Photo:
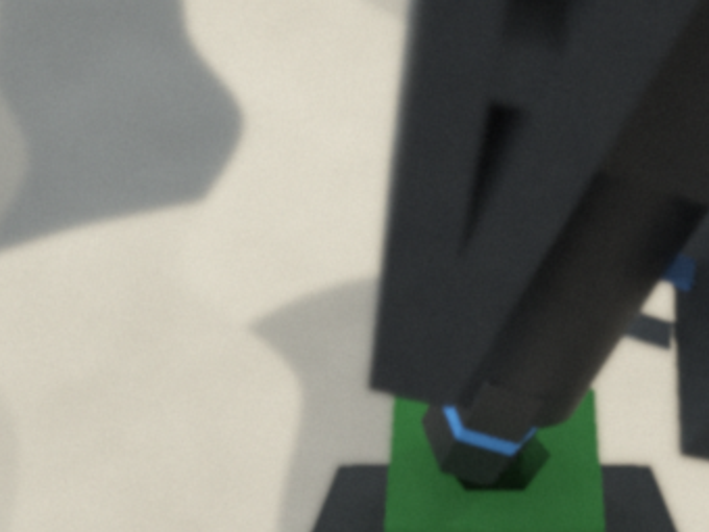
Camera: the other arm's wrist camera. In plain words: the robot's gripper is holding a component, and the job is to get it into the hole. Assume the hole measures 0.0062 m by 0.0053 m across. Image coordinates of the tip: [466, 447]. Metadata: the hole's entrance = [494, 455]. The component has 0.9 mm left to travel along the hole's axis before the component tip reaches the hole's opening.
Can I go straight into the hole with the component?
No. Swing the component's tail end 18 degrees left and 13 degrees farther from the camera, pivoting on its tip. Twist it 6 degrees counterclockwise, as seen from its tail end. Shift the component 1.5 mm right. Then slide it straight in.
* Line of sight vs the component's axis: 36 degrees
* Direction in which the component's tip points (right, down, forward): [-0.31, 0.57, 0.76]
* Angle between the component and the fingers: 0 degrees
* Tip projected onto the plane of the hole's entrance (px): [466, 459]
